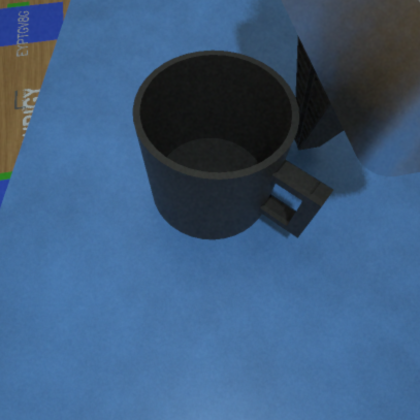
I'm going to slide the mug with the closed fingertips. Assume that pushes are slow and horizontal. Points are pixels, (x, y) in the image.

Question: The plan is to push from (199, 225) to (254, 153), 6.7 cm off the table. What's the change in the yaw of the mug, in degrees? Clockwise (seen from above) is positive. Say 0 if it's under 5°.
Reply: -25
